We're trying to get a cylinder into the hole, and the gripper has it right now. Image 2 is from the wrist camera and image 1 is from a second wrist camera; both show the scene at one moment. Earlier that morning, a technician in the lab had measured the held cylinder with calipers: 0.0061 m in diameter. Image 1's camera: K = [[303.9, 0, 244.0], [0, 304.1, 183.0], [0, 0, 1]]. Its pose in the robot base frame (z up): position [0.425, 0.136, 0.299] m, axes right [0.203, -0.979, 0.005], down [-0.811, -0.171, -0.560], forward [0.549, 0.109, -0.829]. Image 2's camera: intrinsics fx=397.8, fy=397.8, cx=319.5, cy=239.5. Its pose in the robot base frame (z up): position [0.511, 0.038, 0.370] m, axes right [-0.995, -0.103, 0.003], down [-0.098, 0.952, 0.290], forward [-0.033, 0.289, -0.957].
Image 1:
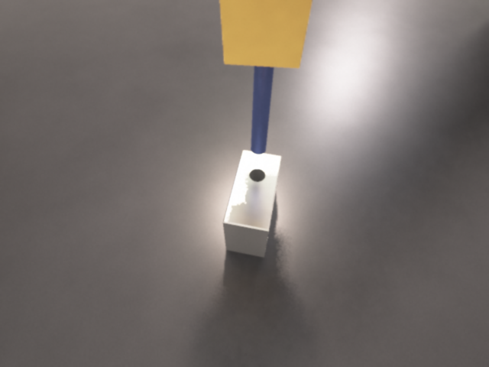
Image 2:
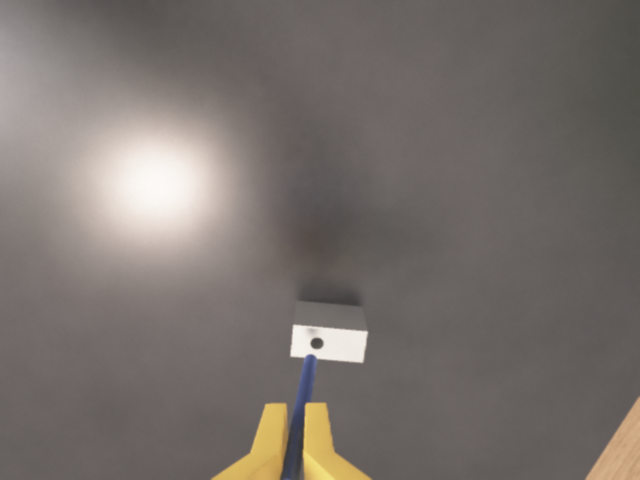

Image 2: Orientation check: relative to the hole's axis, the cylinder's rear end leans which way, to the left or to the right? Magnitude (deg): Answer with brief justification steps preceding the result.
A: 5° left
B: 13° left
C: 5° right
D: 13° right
Leading end at (310, 359)
50 mm back along its center line: (296, 441)
If it were straight, that would be at (308, 441)
The difference has a component of 11.9 px to the left
At about 2.84 px/mm, that's 11.9 / 2.84 = 4.2 mm
Its rear end leans asin(4.2 / 50) = 5° that way, so its leading end points to the right
Answer: A
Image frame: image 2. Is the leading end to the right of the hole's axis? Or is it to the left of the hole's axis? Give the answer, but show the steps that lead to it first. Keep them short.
Leading end at (310, 359), hole at (317, 343)
Gap along the axis ≈ 13.5 mm
Pushed straight in, it lands at (311, 344)
Its miss has a component of 5.8 px to the left
Scale that way ≈ 1.98 px/mm
Offset = 5.8 / 1.98 = 2.9 mm
Answer: Left
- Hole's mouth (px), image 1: (257, 175)
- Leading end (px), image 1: (258, 149)
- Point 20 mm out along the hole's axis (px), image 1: (259, 143)
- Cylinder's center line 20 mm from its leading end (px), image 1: (261, 107)
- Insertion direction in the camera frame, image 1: [-0.01, 0.56, 0.83]
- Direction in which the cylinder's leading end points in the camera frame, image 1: [-0.01, 0.63, 0.78]
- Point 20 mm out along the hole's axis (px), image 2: (316, 367)
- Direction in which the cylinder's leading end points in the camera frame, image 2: [0.08, -0.29, 0.95]
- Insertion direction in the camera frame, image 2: [0.00, -0.29, 0.96]
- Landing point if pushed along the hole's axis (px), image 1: (257, 169)
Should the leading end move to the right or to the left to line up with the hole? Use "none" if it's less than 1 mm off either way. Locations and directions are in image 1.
none
